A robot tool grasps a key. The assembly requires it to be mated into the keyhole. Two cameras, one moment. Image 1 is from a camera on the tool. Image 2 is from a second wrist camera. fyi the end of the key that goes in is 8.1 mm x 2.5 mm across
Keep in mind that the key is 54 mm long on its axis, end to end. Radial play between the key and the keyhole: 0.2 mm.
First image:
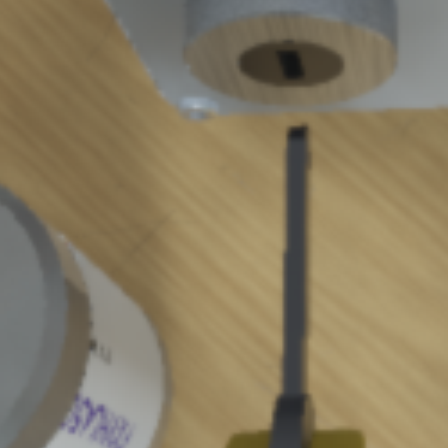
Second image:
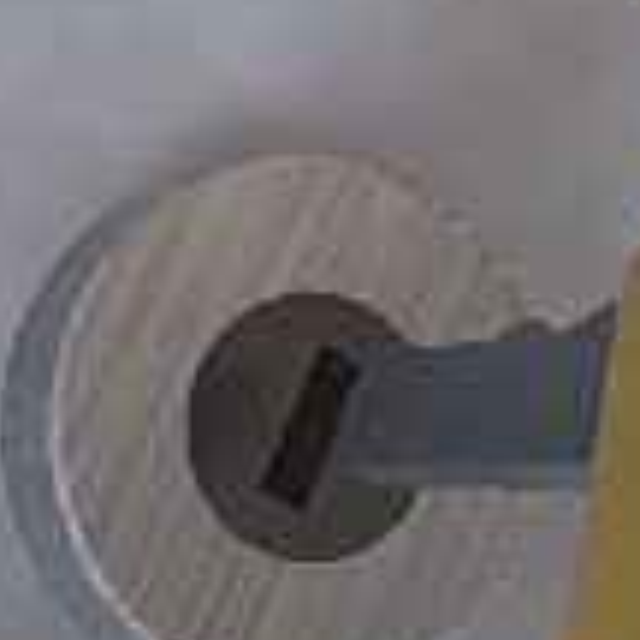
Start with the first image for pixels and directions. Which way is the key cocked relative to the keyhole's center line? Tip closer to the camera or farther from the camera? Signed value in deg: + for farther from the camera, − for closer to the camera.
0
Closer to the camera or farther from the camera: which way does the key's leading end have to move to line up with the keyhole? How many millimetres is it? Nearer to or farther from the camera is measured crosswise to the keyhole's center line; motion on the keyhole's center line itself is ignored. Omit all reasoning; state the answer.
1 mm closer
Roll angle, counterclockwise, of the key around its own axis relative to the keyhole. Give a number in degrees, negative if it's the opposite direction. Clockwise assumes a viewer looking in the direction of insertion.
-1
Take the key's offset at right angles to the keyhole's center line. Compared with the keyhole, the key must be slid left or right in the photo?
Left
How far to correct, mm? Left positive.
1 mm
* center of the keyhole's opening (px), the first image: (291, 64)
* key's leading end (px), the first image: (299, 129)
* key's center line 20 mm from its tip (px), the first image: (297, 281)
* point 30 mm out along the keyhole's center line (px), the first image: (287, 290)
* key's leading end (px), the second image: (371, 403)
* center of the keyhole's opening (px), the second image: (312, 427)
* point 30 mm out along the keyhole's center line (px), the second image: (586, 419)
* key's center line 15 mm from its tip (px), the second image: (508, 397)
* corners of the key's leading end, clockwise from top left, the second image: (360, 369), (401, 392), (381, 436), (340, 413)
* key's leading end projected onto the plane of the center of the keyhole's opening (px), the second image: (299, 406)
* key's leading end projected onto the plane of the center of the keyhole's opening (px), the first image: (300, 66)
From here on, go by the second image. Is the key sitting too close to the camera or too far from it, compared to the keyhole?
Too close
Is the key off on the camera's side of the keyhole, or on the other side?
the camera's side
